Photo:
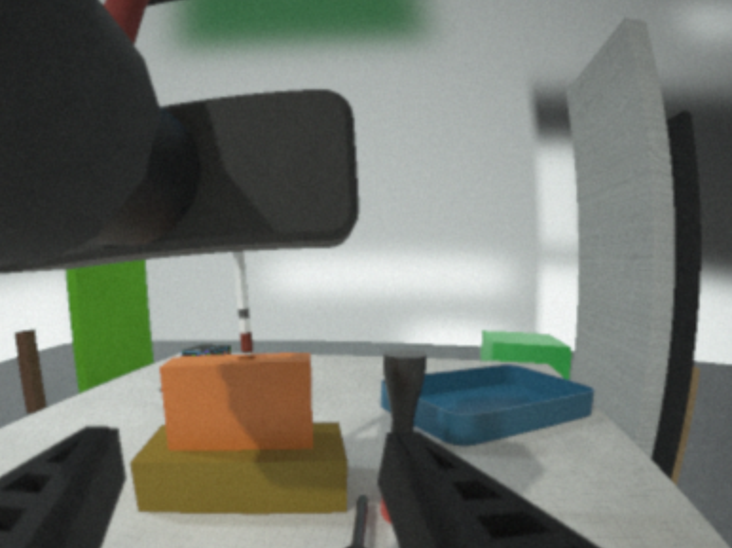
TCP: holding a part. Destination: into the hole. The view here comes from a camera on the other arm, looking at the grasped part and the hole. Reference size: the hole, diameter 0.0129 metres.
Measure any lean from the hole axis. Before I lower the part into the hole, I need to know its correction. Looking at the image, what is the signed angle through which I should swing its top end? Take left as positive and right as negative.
-2°

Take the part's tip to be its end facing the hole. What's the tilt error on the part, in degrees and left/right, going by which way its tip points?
2° right
